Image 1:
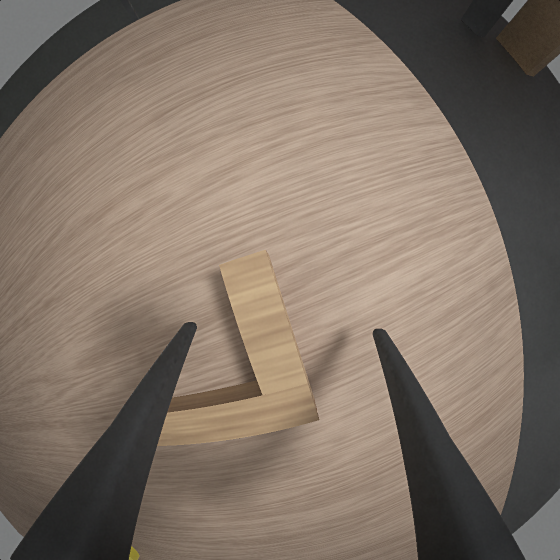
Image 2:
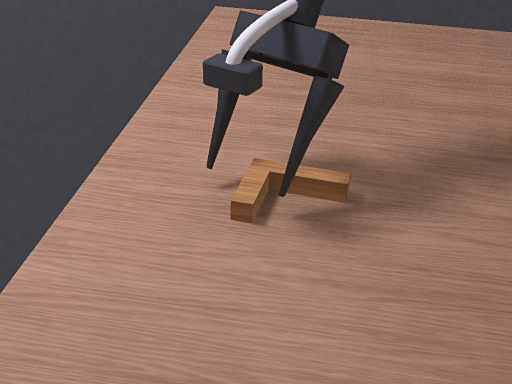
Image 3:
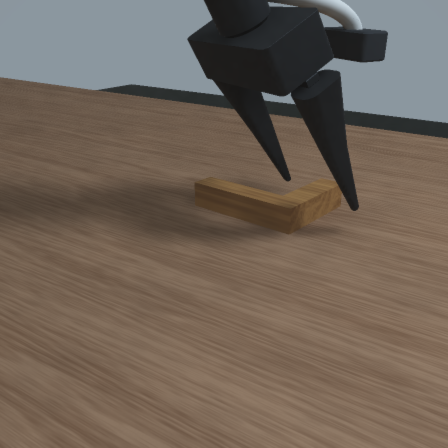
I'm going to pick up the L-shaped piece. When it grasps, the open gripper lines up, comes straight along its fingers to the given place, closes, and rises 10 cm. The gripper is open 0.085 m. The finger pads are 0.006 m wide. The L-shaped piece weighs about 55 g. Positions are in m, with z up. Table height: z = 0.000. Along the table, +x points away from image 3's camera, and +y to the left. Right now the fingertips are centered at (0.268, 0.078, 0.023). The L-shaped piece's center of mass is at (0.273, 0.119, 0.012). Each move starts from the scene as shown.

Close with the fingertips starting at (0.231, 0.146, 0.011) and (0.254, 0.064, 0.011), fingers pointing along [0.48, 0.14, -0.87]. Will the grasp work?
No

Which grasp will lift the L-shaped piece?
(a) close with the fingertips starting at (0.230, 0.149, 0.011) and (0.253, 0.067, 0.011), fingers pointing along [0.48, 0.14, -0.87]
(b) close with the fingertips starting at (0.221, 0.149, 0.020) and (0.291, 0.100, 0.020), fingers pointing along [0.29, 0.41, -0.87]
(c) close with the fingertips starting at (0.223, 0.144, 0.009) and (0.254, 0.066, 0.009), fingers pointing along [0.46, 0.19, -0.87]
(b)

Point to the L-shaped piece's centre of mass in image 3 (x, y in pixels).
(272, 202)
